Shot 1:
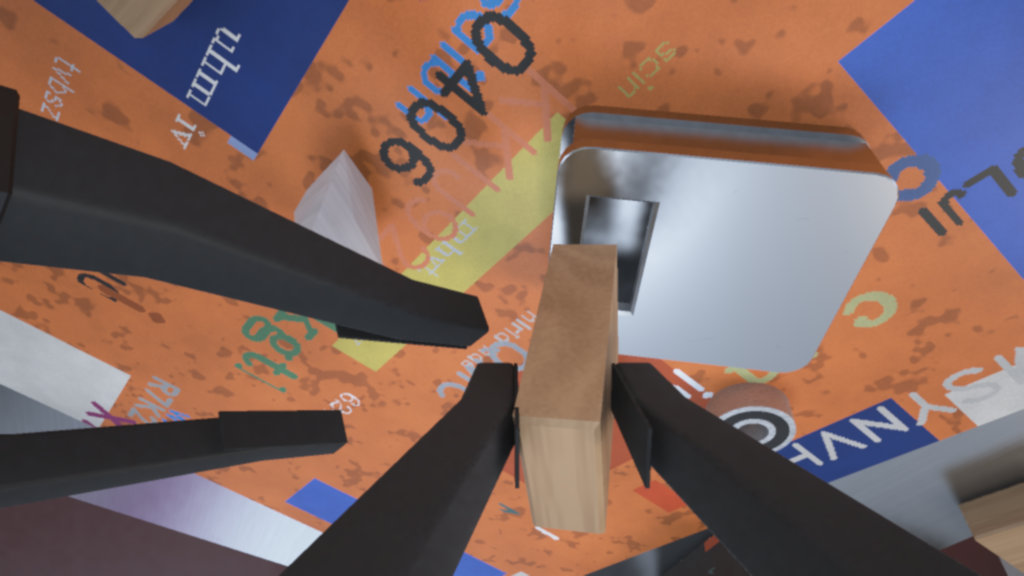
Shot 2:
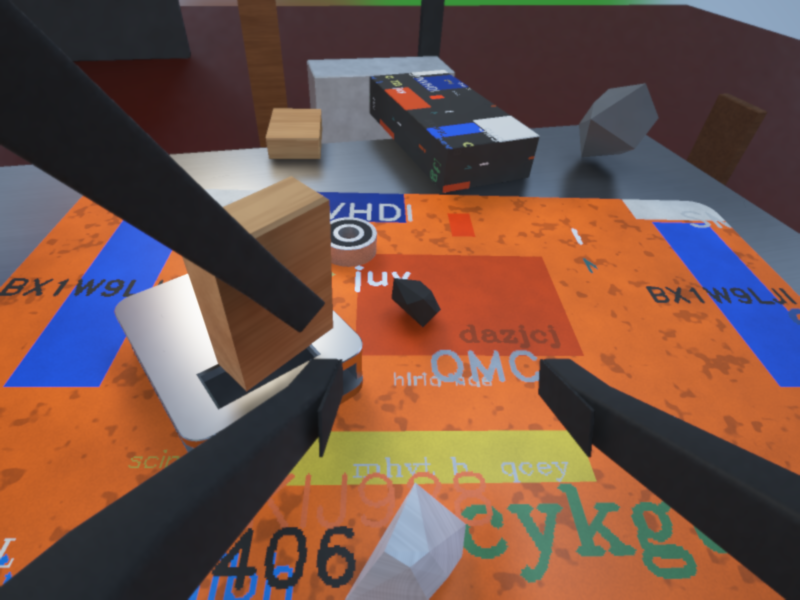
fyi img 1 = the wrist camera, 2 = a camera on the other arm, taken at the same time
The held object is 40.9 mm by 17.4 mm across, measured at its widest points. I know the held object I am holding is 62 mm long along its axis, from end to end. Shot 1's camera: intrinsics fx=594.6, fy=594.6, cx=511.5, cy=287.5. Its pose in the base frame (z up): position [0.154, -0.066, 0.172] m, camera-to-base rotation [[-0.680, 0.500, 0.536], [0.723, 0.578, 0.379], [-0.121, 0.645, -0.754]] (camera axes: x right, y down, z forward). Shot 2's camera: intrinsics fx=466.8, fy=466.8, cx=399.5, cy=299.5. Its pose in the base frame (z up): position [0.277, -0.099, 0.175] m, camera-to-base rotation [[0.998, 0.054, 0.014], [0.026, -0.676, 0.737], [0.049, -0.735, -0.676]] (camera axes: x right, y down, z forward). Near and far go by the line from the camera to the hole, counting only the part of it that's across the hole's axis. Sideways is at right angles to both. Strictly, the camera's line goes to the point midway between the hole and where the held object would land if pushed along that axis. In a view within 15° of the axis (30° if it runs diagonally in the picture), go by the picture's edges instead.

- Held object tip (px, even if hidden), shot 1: x=588, y=298
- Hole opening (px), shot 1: x=611, y=260
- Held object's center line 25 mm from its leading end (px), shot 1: x=579, y=359
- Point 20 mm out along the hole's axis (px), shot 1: x=611, y=304
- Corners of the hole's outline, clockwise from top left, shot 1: x=589, y=198, x=655, y=204, x=630, y=313, x=573, y=307
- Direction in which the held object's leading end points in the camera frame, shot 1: [0.19, -0.63, 0.76]
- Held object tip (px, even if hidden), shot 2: x=278, y=346
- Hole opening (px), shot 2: x=260, y=364
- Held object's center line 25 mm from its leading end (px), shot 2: x=270, y=301
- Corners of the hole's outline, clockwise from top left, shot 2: x=199, y=374, x=294, y=327, x=317, y=353, x=219, y=406
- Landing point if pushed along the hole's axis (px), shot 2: x=282, y=366
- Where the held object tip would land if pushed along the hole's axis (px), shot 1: x=589, y=274
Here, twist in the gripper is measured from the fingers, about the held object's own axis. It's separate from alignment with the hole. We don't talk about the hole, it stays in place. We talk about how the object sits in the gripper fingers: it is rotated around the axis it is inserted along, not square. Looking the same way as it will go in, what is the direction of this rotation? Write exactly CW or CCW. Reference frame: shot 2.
CCW
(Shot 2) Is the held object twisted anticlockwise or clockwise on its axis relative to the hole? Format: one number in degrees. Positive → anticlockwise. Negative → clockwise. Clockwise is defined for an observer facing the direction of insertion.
9
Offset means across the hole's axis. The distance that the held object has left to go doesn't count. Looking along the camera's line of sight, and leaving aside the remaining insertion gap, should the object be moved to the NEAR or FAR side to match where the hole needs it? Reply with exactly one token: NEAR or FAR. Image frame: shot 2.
FAR
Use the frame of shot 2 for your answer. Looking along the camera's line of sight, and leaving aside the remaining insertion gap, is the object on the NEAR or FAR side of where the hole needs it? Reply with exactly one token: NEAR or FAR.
NEAR
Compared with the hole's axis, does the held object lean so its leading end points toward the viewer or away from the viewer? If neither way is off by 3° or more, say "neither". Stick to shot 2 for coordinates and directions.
Away
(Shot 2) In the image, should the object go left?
Yes
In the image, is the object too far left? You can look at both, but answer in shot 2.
No
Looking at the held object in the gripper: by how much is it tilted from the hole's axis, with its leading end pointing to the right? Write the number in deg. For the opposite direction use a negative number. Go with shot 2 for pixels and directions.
-1
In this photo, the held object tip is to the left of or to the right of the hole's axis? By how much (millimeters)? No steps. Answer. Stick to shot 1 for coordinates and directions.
6.8 mm left
